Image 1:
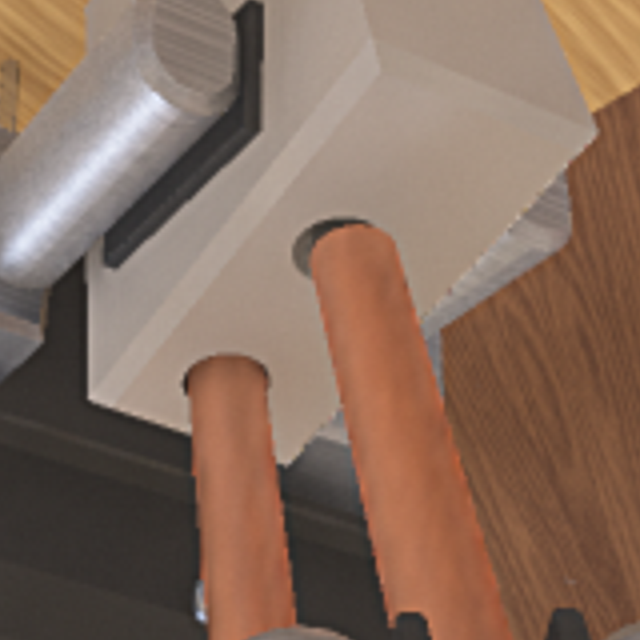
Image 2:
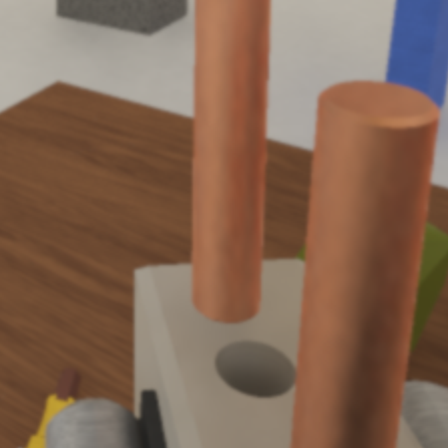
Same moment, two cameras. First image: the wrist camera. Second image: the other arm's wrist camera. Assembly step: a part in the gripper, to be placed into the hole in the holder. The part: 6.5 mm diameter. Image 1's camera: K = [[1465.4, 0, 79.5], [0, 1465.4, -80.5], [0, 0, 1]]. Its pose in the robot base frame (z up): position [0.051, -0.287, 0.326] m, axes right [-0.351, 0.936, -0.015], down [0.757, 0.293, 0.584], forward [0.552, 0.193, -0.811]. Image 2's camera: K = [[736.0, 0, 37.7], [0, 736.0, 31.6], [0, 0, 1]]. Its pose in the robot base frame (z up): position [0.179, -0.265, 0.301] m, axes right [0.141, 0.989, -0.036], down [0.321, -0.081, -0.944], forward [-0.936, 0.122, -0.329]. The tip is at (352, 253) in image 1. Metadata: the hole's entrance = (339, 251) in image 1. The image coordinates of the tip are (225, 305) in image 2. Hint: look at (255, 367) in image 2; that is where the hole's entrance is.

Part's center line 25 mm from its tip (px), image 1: (430, 553)
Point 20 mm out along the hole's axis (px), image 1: (383, 474)
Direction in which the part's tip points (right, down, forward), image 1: [-0.02, -0.51, 0.86]
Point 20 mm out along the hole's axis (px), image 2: (266, 177)
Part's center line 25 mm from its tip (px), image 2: (231, 58)
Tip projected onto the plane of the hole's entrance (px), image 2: (224, 341)
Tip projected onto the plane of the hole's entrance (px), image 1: (344, 212)
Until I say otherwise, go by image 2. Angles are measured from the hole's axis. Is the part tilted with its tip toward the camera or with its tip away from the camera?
It's tilted 3° with its tip toward the camera.
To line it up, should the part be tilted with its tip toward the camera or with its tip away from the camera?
Tilt it 3° with its tip away from the camera.
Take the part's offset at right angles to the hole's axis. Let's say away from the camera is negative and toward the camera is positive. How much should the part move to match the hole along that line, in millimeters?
+2.9 mm
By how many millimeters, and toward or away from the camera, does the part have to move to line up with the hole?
2.9 mm toward the camera.
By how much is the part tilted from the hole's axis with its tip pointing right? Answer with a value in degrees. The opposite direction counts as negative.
1
